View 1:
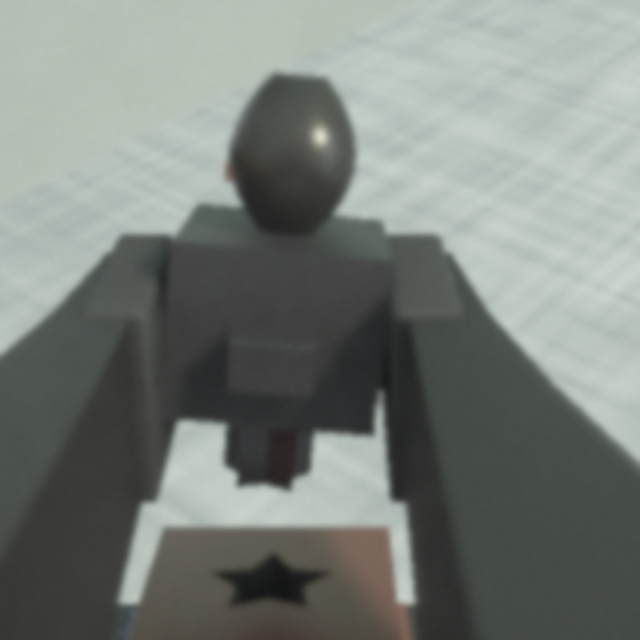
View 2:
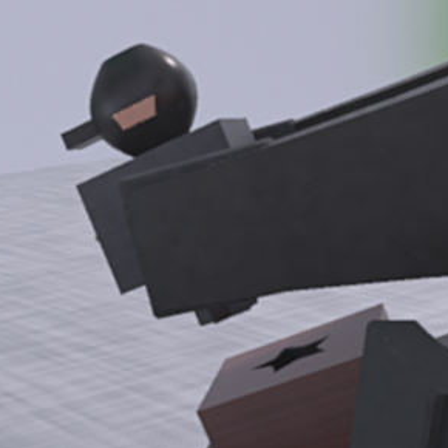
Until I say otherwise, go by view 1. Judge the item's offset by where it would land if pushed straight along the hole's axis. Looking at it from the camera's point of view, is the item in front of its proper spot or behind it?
behind
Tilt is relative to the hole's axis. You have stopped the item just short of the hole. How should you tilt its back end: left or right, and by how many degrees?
Left, 5°
